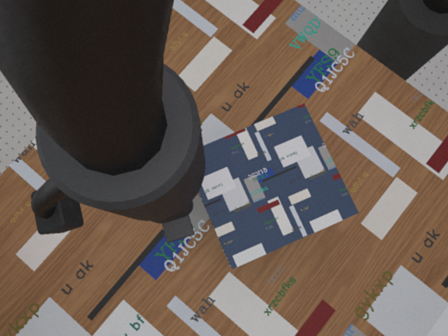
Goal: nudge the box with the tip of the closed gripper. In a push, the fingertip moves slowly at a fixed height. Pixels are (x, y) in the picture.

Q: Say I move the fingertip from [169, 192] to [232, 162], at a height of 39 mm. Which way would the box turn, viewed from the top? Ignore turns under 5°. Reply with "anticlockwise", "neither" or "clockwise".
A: clockwise

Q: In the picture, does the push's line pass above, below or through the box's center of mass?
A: Above it

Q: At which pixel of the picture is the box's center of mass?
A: [265, 187]
